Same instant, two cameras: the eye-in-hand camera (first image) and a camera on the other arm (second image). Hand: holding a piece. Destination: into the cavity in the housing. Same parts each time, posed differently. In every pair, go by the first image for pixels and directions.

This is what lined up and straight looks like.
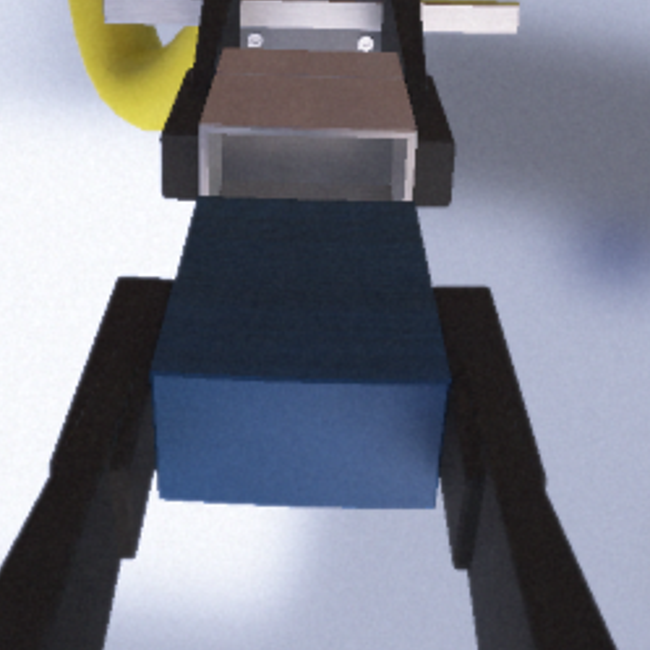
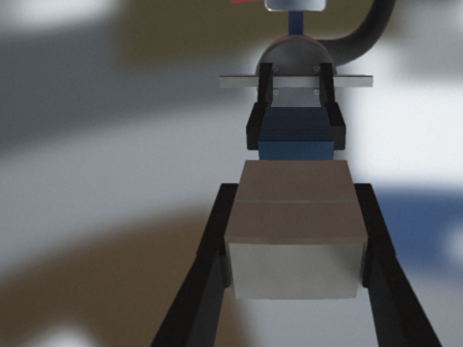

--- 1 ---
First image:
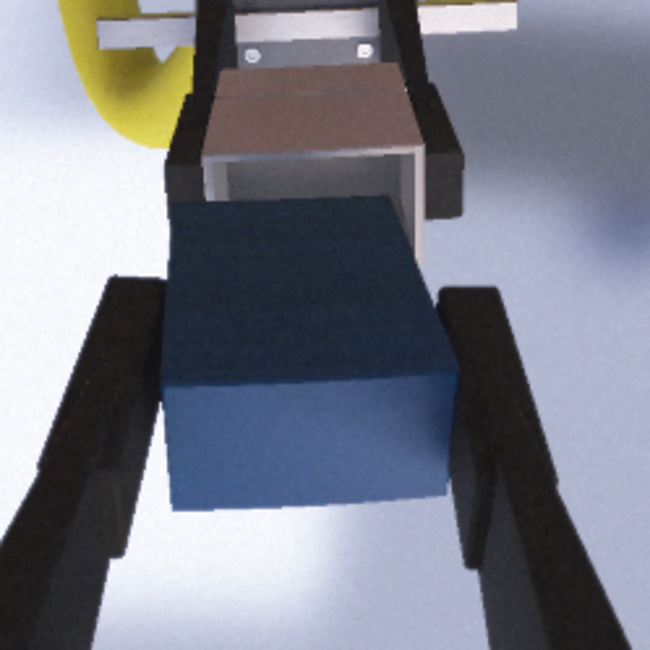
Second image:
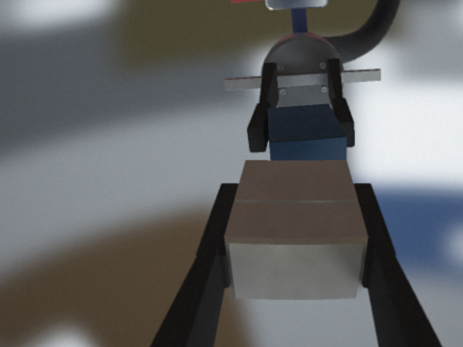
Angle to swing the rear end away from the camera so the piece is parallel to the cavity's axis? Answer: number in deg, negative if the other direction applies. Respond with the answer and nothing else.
0

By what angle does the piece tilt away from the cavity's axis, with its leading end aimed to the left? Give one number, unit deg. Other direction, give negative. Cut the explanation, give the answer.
5
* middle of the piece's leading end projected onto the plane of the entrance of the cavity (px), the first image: (282, 202)
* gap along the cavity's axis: 20 mm
